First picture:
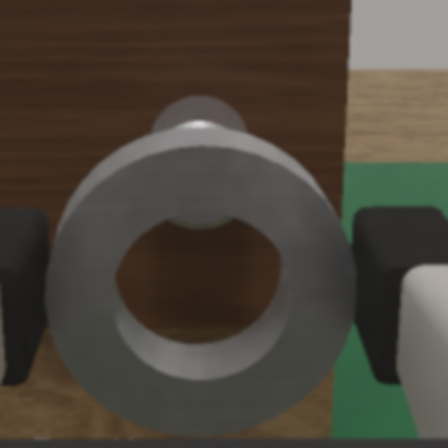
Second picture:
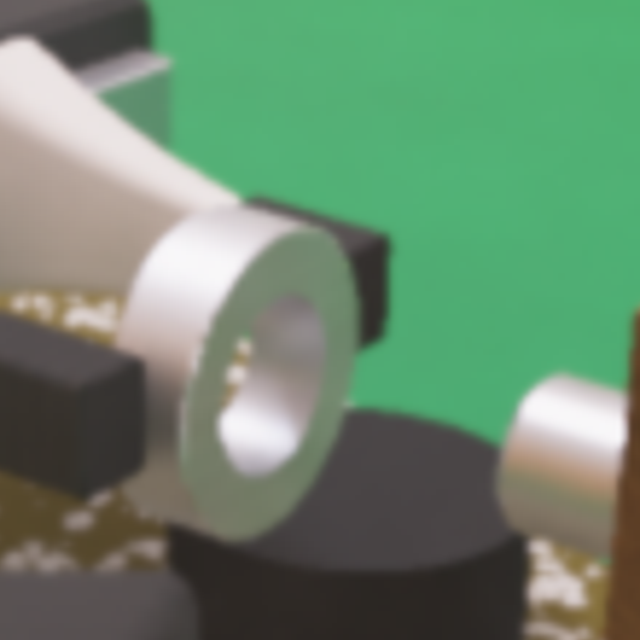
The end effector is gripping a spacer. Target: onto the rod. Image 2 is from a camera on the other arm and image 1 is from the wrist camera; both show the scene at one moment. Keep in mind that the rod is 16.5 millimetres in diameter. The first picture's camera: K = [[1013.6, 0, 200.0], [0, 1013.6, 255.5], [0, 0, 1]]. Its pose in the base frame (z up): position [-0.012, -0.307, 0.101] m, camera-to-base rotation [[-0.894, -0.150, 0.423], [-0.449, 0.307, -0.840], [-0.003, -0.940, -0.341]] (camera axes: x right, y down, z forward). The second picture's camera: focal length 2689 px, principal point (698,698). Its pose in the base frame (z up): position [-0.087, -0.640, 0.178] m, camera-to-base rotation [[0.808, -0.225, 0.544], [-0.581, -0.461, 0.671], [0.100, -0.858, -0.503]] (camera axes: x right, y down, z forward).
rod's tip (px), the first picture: (199,178)
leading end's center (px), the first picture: (198,268)
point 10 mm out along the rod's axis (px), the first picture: (199,198)
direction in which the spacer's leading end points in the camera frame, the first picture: [-0.05, -0.33, 0.94]
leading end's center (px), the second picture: (275,385)
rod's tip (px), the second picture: (534,450)
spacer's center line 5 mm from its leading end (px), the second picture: (235,373)
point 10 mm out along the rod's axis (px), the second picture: (450,423)
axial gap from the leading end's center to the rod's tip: 31.8 mm
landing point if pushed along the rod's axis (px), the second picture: (533,469)
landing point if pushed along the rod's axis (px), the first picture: (198,192)
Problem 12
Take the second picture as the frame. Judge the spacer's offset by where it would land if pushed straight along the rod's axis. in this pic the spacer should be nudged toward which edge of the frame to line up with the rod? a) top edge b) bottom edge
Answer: a
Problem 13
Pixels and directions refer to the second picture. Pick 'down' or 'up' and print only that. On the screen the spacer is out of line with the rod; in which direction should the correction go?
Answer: up
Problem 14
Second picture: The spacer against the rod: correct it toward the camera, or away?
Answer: toward the camera
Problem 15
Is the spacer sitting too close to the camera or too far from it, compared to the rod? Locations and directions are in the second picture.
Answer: Too far
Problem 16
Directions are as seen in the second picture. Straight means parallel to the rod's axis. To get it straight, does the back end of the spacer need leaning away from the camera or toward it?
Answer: Away from the camera
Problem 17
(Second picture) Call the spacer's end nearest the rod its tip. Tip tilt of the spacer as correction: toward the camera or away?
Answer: As correction, the tip should be tilted 3° toward the camera.
